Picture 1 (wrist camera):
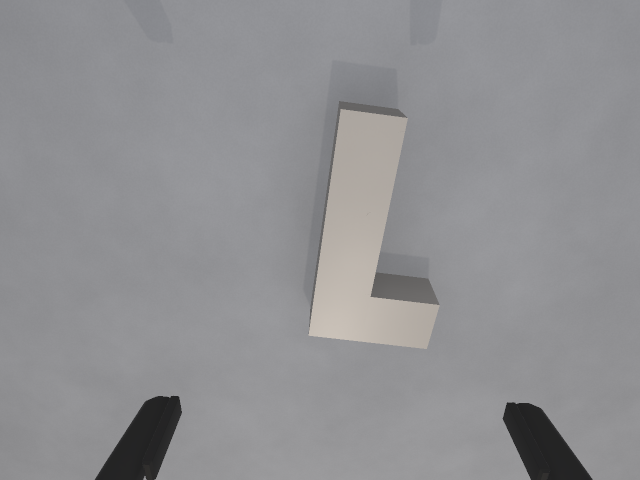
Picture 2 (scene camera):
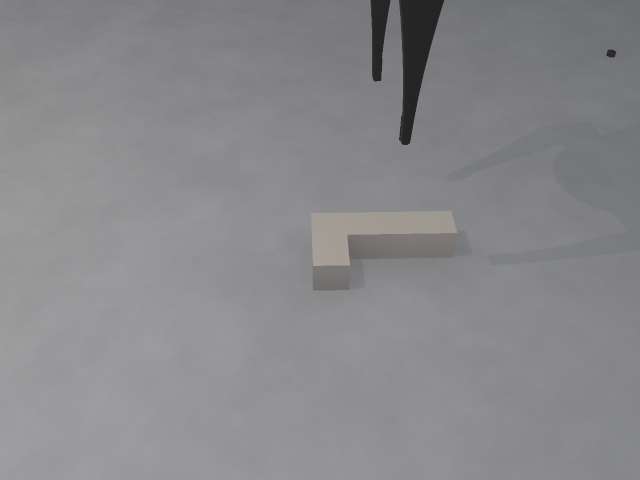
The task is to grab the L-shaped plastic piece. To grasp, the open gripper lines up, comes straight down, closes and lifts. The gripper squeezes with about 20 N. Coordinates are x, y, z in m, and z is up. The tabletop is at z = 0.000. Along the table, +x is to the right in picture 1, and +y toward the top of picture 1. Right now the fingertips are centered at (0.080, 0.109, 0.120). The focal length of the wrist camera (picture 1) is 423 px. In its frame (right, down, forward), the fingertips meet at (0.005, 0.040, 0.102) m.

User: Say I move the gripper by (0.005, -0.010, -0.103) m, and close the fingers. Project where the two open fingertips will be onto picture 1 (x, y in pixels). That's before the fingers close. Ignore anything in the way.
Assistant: (262, 252) and (427, 254)

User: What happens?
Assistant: It's held firmly, and lifts cleanly.

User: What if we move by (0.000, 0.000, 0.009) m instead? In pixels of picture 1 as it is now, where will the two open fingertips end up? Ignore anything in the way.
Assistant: (168, 434) and (519, 441)

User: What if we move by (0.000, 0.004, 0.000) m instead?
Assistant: (179, 391) and (506, 397)

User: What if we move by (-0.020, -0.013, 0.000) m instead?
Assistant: (109, 439) and (414, 445)
